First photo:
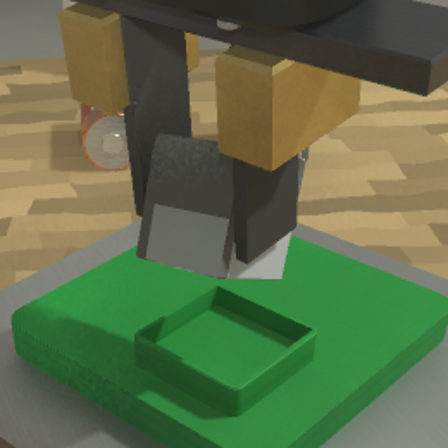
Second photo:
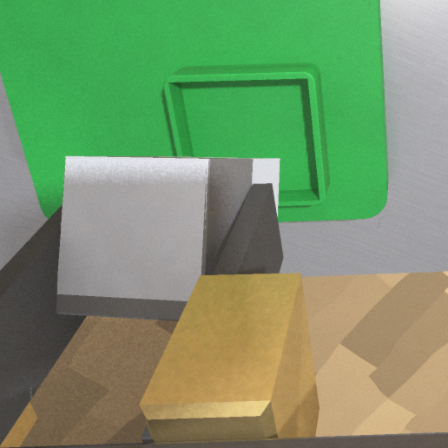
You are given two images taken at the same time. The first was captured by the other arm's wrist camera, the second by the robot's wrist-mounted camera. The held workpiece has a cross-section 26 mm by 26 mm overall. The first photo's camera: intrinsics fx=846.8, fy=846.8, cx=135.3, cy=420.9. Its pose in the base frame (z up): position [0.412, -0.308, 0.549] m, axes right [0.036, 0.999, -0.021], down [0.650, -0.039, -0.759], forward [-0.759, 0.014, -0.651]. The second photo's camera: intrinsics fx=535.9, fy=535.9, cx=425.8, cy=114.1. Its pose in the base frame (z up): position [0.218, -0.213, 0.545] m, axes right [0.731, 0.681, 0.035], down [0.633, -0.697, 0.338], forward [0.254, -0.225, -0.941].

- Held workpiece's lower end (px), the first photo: (208, 269)
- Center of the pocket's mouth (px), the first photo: (225, 331)
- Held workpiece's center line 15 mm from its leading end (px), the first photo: (220, 207)
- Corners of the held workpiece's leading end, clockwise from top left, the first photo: (137, 257), (201, 261), (278, 280), (217, 278)
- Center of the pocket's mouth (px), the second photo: (247, 144)
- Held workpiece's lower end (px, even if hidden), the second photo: (221, 217)
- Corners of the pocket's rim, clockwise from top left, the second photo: (168, 82), (307, 78), (319, 200), (191, 204)
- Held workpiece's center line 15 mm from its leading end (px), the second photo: (181, 226)
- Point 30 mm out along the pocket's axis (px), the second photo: (205, 202)
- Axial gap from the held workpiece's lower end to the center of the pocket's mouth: 23 mm
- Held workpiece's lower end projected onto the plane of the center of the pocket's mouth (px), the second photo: (249, 172)
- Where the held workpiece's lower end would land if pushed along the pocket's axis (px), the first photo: (205, 343)

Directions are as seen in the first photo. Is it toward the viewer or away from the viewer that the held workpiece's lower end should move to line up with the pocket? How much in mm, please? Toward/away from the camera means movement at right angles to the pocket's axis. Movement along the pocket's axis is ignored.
6 mm away

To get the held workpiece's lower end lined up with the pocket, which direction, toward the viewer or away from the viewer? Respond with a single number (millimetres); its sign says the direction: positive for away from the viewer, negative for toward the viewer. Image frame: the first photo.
6

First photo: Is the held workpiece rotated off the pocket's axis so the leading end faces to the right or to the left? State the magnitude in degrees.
8° left

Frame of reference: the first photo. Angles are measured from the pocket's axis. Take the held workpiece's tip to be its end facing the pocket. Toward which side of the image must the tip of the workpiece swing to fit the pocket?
Right

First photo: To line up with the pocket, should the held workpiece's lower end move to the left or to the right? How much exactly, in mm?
5 mm right

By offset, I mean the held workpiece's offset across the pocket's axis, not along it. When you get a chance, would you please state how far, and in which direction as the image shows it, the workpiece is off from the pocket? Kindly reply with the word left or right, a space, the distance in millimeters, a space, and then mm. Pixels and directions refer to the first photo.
left 5 mm

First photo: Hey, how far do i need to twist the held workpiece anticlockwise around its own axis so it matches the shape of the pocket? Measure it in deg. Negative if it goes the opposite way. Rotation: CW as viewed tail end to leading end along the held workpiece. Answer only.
1

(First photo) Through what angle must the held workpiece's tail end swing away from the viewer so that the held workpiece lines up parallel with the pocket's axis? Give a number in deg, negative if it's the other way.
-25

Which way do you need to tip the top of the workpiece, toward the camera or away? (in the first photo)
toward

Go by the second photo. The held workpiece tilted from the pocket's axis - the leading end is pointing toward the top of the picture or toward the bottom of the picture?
Down

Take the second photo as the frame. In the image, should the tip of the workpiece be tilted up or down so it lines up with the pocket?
up
